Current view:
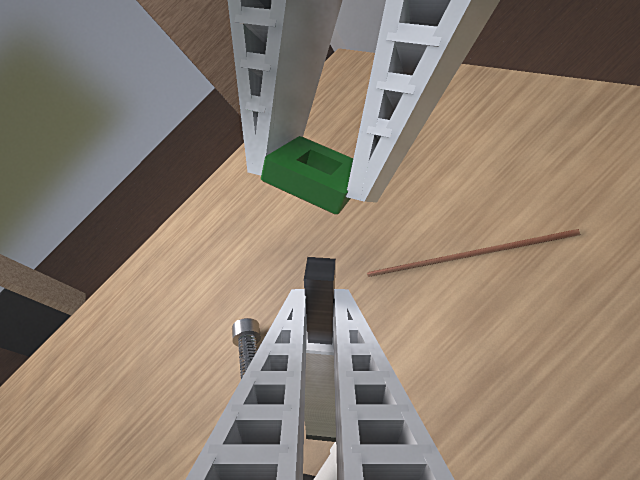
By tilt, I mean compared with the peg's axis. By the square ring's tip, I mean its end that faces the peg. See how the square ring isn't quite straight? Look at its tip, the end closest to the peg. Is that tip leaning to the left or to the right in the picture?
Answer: Left
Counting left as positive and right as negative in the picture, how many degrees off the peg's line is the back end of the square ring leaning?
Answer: -16°
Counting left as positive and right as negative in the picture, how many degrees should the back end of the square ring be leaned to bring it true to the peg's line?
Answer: 16°
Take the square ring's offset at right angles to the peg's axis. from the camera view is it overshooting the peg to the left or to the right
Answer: to the left
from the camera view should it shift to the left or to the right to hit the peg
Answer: to the right
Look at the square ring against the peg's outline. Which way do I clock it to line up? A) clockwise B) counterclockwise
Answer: B
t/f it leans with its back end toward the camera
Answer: false
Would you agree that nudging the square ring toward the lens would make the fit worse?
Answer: No
